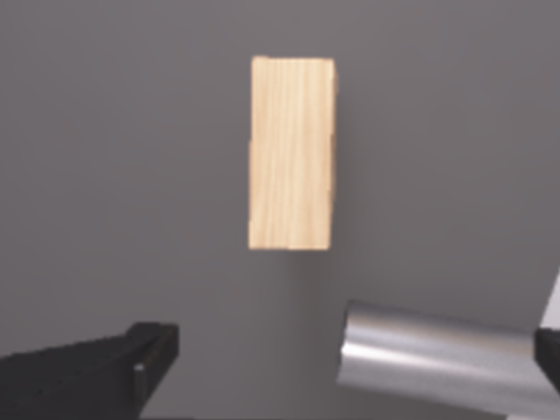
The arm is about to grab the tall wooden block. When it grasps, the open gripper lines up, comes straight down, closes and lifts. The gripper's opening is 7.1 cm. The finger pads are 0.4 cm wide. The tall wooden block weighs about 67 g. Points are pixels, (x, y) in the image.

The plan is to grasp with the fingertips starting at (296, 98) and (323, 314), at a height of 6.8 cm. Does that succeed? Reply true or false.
false
